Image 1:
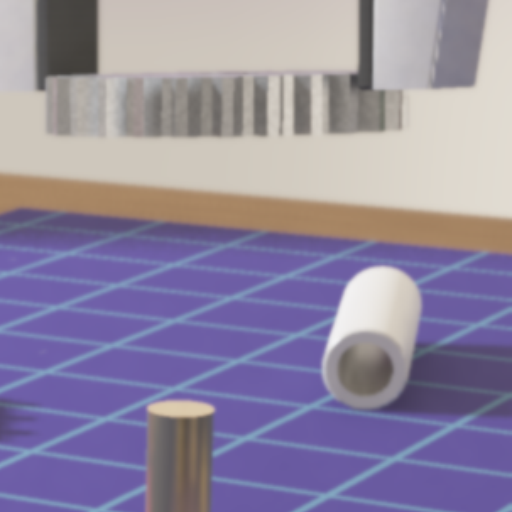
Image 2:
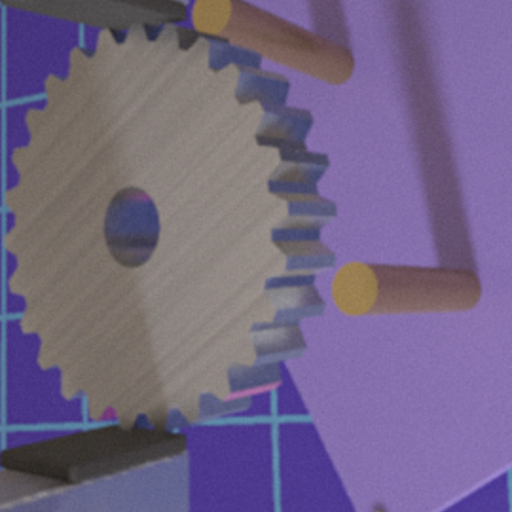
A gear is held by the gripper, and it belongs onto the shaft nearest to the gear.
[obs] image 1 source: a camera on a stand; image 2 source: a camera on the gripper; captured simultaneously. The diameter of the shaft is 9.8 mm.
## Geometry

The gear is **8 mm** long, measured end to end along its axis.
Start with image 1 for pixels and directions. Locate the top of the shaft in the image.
(180, 408)
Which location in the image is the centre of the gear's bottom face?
(225, 130)
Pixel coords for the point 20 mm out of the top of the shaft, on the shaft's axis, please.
(184, 276)
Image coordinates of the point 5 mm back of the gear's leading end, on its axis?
(225, 95)
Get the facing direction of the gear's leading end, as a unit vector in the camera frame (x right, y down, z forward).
[0.02, 0.99, 0.15]
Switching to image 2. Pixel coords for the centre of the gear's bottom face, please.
(185, 227)
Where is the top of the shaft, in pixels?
(354, 288)
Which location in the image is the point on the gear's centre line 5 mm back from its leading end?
(152, 227)
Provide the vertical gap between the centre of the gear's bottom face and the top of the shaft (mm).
42.3 mm
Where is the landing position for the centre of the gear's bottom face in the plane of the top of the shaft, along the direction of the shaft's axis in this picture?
(368, 245)
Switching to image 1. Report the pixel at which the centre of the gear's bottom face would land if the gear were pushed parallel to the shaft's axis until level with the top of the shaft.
(217, 419)
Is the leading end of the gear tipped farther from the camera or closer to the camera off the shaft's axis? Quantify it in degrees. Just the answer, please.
Closer, 6°
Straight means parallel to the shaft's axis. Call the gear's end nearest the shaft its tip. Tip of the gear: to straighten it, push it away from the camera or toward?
Away
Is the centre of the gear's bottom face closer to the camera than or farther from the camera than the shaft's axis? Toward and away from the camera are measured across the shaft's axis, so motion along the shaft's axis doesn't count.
Closer
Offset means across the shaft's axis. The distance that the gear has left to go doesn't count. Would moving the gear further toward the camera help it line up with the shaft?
No
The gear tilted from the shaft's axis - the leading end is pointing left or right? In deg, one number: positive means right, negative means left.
1
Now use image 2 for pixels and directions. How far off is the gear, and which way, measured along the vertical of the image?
7.9 mm toward the top
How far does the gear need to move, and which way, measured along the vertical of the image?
7.9 mm toward the bottom
